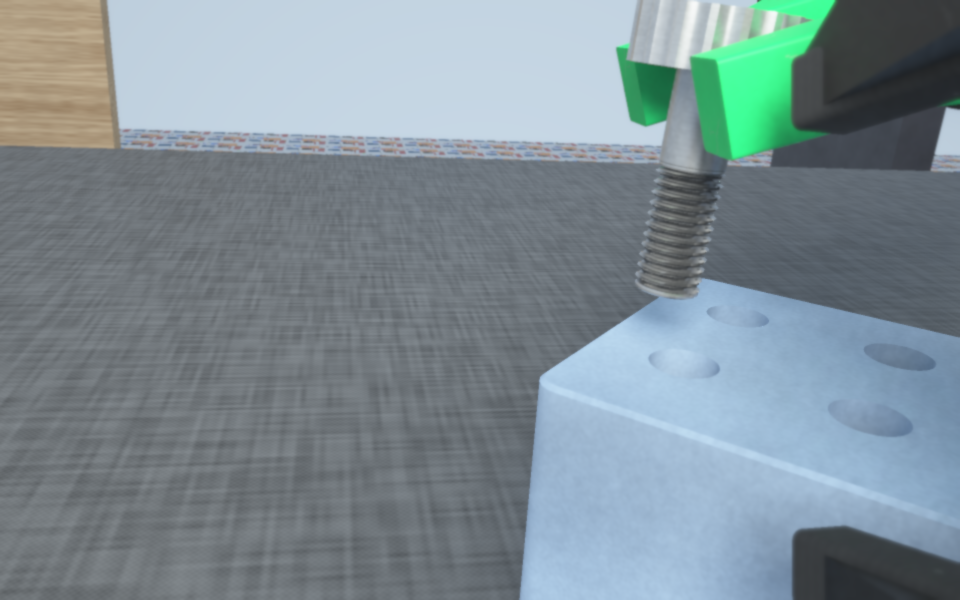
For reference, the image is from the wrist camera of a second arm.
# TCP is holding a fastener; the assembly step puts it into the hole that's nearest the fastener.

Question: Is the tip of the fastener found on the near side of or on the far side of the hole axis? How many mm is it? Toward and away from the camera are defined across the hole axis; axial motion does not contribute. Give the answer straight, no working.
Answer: near side, 1.8 mm

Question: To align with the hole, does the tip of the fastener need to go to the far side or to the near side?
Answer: far side

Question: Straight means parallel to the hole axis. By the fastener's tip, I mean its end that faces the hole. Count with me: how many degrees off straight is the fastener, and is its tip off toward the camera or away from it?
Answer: 3 degrees, toward the camera.

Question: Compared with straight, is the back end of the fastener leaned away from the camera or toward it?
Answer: Away from the camera

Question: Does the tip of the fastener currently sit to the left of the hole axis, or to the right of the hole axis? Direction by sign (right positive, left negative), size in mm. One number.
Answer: -4.4

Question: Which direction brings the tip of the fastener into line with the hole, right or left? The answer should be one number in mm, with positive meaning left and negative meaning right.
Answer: -4.4

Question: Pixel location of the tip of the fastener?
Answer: (665,289)

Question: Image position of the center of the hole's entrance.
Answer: (683,363)

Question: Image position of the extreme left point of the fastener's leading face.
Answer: (634,283)

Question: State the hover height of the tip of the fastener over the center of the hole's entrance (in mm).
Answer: 12.3 mm

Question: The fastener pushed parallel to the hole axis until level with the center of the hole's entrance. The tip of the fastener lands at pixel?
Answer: (655,363)

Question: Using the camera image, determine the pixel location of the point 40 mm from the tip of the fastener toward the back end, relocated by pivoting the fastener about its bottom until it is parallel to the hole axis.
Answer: (705,12)
